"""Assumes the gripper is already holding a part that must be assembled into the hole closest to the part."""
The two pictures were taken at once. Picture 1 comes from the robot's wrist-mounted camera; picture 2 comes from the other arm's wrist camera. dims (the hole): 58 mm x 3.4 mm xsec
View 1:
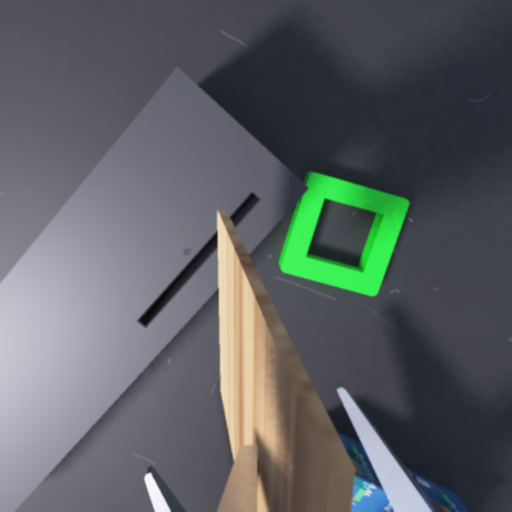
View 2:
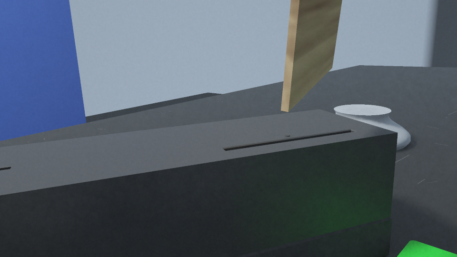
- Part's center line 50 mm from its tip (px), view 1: (256, 429)
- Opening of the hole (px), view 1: (197, 261)
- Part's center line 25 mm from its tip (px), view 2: (320, 11)
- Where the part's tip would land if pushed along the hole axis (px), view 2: (309, 146)
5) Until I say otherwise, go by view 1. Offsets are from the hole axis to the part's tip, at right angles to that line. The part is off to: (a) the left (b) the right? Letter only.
b
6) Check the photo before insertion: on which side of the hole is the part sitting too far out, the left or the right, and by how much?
The right, 10 mm
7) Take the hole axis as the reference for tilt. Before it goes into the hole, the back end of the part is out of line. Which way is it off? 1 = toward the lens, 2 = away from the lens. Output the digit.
2
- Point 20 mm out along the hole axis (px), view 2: (293, 89)
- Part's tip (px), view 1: (223, 306)
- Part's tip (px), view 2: (311, 85)
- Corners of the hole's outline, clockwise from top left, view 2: (223, 148), (350, 129), (356, 131), (226, 150)
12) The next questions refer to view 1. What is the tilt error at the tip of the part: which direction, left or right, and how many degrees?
Left, 9°
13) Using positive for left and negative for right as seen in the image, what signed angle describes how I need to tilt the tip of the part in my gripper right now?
-9°
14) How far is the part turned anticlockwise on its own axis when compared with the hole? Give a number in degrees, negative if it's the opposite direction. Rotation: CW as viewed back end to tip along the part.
+42
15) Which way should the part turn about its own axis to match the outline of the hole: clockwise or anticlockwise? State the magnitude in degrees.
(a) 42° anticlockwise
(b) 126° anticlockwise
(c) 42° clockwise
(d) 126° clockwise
c
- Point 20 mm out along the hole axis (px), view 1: (192, 278)
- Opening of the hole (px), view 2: (293, 139)
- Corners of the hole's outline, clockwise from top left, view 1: (252, 192), (260, 199), (145, 327), (138, 320)
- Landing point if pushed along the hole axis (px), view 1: (224, 283)
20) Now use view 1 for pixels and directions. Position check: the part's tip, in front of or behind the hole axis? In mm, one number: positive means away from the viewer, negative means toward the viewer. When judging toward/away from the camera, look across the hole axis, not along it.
+6
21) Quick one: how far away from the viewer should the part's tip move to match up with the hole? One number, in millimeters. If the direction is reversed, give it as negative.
-6
